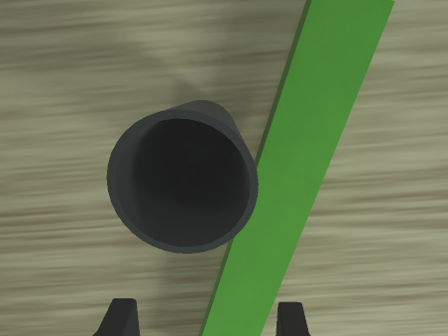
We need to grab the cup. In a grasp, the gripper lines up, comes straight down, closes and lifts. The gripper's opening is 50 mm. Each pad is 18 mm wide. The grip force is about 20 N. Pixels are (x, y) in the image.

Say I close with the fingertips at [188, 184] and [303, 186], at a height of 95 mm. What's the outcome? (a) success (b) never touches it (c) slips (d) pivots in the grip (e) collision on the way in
a
